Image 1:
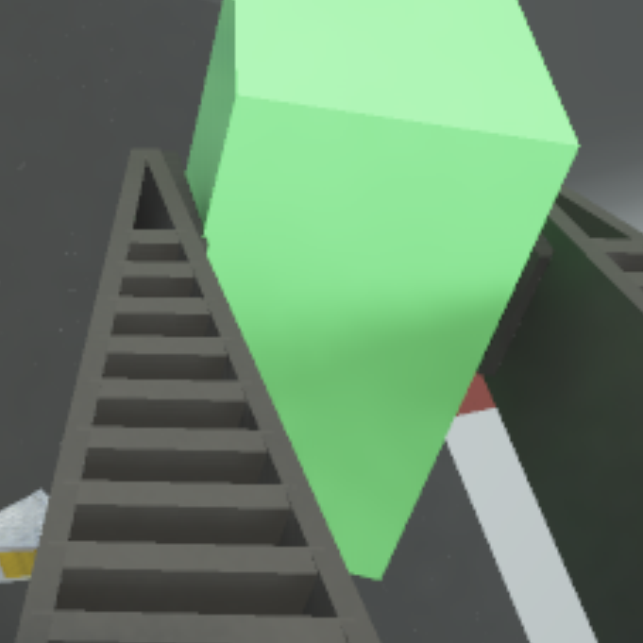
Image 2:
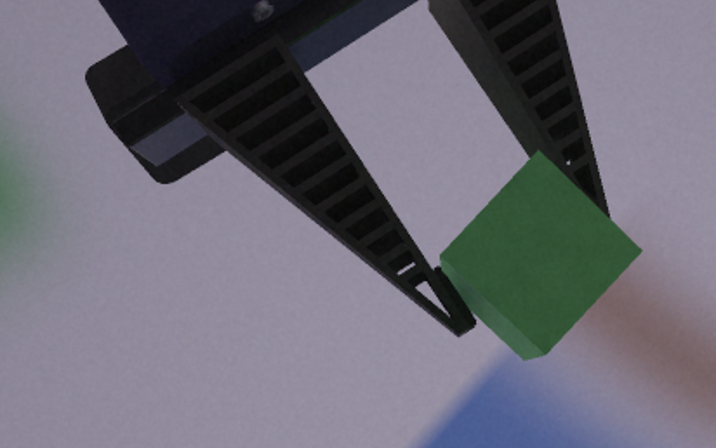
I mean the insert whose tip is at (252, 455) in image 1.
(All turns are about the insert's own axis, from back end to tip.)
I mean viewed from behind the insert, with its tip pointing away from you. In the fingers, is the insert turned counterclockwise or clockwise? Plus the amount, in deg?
clockwise, 14°

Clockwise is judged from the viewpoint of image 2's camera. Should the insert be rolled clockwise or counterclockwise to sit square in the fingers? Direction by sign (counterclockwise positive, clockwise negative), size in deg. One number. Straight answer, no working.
-14
